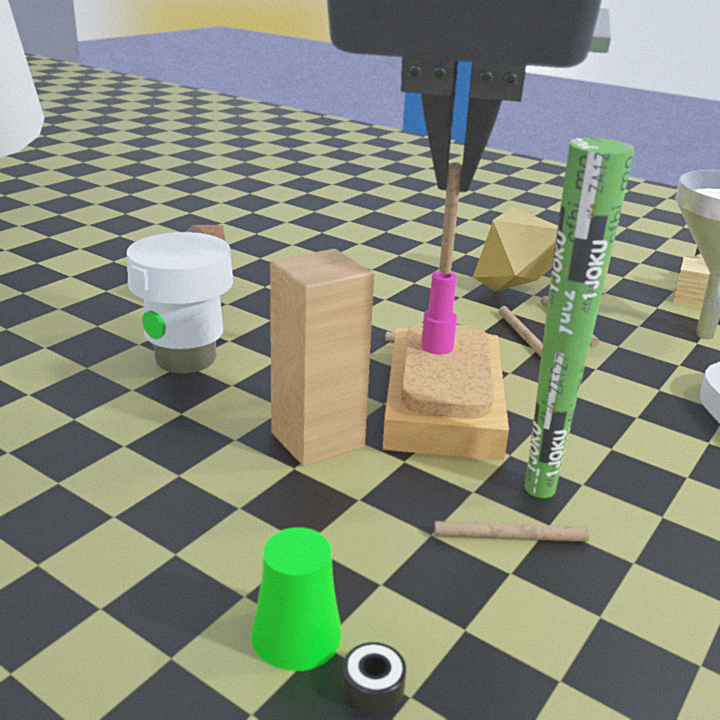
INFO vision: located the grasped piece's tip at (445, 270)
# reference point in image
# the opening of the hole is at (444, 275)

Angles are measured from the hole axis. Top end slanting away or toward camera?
toward
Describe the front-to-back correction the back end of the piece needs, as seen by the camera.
Leaning away from the camera
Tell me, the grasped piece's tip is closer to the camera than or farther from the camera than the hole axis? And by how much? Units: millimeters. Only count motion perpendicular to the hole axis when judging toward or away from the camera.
Closer, 2 mm
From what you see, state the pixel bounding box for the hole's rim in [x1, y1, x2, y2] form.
[436, 272, 451, 278]
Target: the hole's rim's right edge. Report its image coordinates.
(451, 276)
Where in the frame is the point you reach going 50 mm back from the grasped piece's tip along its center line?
(454, 173)
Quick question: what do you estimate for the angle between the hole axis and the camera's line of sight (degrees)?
68°
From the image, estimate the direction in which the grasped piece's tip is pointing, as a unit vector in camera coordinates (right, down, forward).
[0.01, 0.66, 0.75]
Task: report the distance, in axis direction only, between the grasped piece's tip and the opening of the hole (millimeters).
3 mm
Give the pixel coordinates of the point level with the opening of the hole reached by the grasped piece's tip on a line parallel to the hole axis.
(444, 277)
